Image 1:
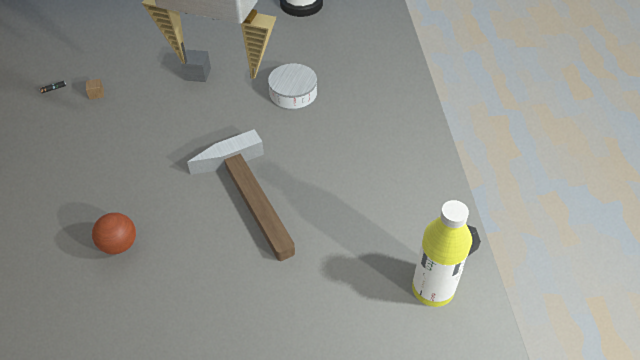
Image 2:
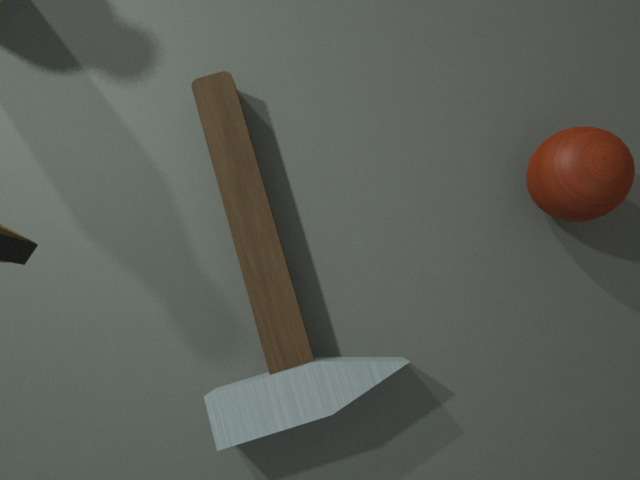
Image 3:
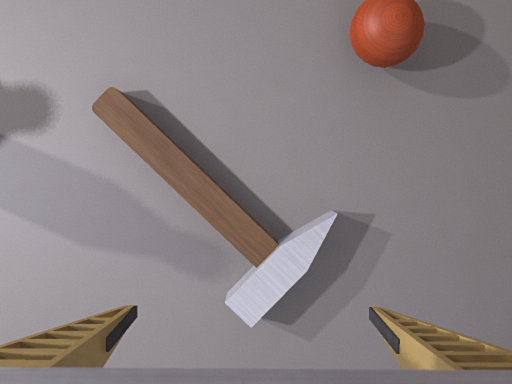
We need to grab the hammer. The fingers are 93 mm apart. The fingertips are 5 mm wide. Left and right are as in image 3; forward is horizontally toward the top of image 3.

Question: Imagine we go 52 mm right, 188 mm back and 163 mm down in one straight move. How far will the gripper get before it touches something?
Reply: All the way
